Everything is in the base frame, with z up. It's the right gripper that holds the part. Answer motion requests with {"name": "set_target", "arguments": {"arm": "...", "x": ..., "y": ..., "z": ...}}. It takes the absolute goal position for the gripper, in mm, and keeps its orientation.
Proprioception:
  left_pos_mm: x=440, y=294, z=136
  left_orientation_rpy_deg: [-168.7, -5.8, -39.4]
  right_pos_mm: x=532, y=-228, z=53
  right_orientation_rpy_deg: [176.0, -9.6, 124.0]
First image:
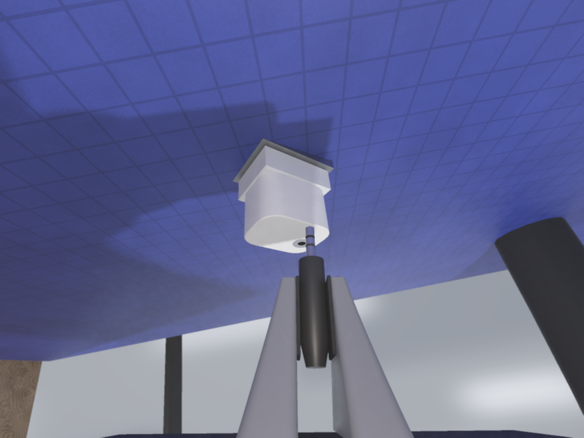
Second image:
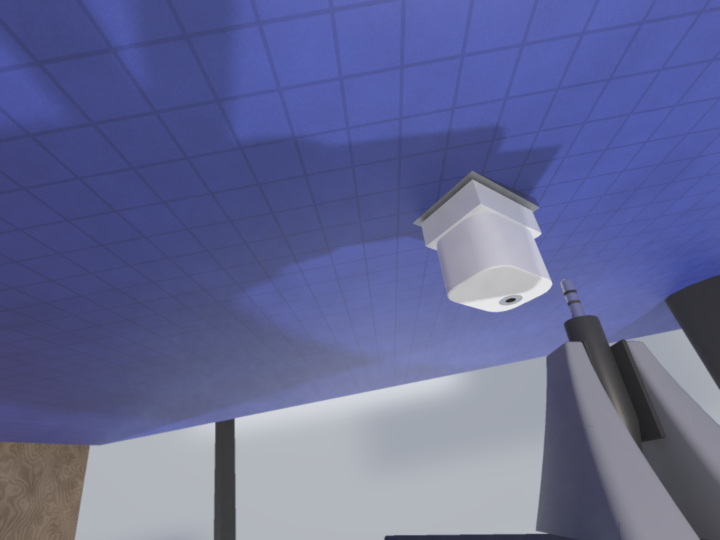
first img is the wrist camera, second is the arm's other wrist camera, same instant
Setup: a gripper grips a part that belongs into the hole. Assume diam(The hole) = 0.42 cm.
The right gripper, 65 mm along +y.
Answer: {"name": "set_target", "arguments": {"arm": "right", "x": 532, "y": -163, "z": 53}}
